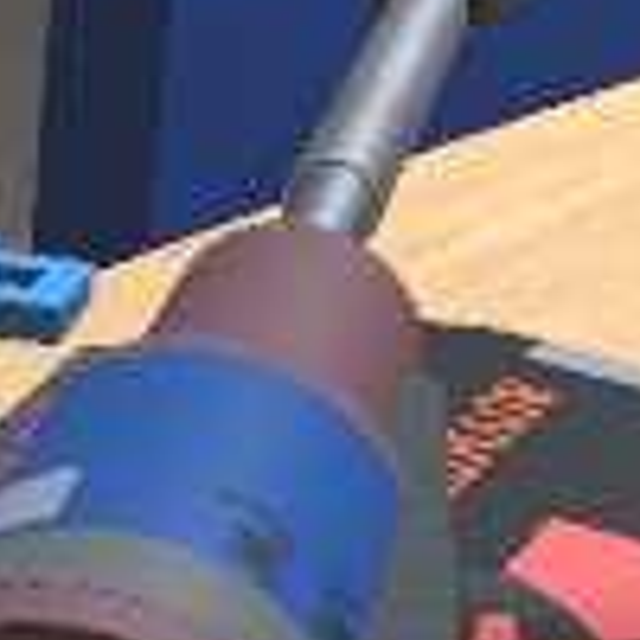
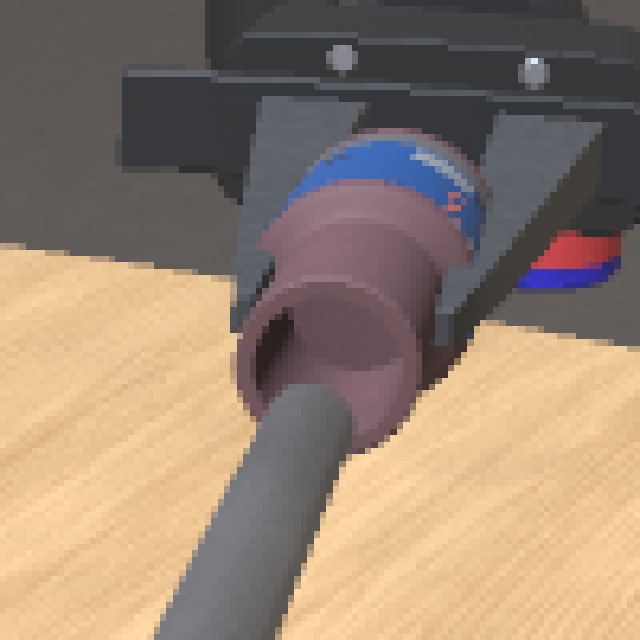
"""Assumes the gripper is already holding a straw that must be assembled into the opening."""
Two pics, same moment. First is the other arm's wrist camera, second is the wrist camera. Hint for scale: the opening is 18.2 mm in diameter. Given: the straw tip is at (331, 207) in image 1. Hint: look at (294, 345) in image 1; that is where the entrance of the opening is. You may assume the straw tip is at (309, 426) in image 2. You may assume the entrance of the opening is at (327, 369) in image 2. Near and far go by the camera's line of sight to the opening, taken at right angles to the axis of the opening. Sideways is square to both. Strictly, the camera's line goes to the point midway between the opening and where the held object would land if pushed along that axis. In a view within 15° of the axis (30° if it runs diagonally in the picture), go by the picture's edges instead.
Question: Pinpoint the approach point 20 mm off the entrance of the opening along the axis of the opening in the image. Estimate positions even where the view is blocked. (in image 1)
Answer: (333, 260)
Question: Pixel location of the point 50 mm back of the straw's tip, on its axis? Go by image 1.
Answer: (403, 61)
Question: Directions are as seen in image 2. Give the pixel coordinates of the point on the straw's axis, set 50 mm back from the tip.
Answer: (231, 601)
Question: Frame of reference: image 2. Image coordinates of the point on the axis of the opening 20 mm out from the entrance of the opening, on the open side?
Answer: (303, 420)
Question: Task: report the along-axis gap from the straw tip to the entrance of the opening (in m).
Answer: 0.0282 m
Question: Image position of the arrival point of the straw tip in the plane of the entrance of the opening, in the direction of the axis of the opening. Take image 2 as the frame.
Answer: (343, 353)
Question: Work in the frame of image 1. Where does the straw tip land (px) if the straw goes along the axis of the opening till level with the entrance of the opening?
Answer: (274, 320)
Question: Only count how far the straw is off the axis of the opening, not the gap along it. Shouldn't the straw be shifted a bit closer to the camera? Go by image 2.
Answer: No
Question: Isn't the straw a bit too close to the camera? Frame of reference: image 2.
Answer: Yes
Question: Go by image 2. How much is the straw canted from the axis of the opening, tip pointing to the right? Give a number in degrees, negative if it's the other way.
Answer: 0
